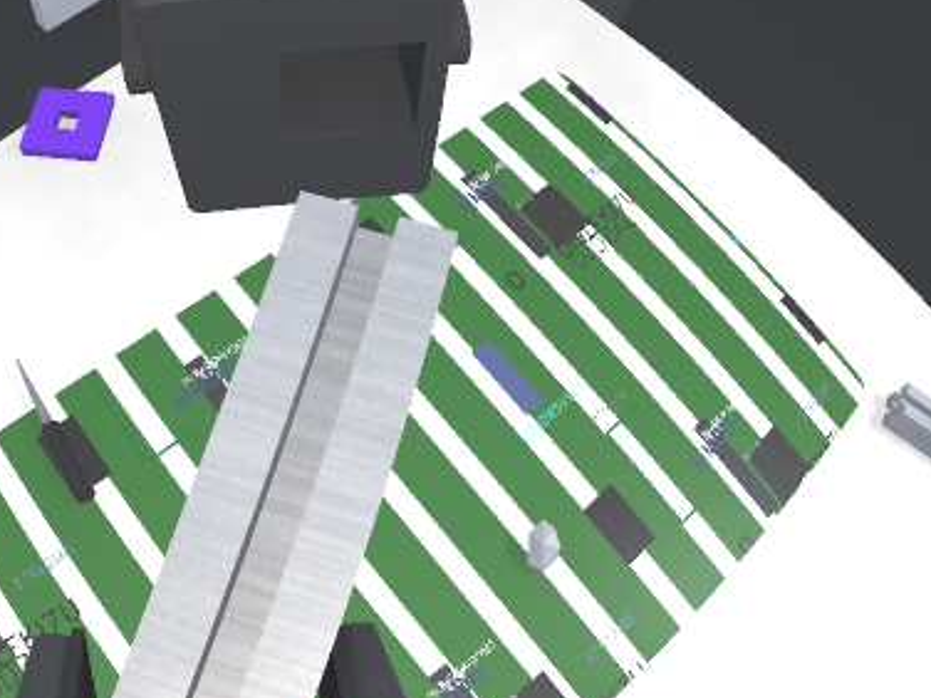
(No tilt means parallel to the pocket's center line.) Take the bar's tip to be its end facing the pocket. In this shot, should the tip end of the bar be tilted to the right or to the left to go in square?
It should be tilted to the left.
